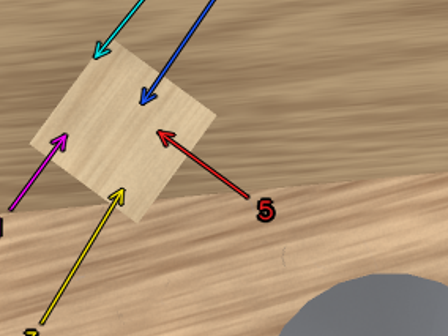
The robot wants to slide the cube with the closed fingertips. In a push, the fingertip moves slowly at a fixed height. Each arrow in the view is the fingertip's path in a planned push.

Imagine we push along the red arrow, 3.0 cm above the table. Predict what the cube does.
It slides, and turns counterclockwise by about 20° (seen from above).
